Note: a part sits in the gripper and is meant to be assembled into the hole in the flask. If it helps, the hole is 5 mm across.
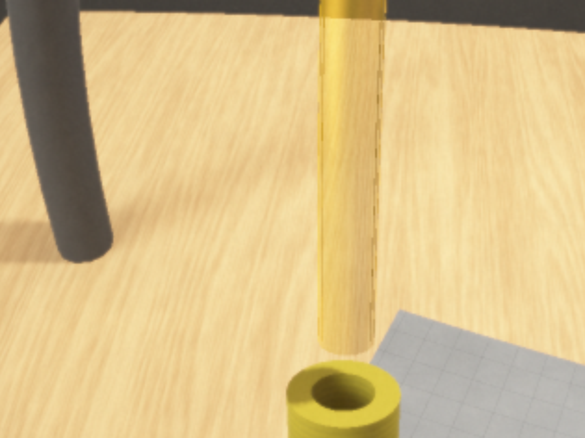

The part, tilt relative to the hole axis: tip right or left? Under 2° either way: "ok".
ok
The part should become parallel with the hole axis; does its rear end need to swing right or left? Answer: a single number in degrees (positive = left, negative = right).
0
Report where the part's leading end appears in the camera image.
(346, 340)
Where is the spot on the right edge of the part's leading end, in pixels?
(374, 340)
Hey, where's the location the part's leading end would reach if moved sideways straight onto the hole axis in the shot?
(343, 352)
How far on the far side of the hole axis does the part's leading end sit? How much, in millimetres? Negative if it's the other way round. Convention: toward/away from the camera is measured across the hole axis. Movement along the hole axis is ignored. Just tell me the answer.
2
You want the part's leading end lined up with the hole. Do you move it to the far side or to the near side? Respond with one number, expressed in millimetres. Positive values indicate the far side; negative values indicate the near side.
-2
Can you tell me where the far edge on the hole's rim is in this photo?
(343, 373)
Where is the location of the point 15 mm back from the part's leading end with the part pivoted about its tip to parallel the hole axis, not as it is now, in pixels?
(348, 154)
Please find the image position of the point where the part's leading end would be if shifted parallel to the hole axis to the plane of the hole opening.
(345, 378)
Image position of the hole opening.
(343, 391)
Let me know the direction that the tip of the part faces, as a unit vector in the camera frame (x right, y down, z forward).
[-0.05, 0.93, 0.36]
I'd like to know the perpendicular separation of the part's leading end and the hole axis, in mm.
2
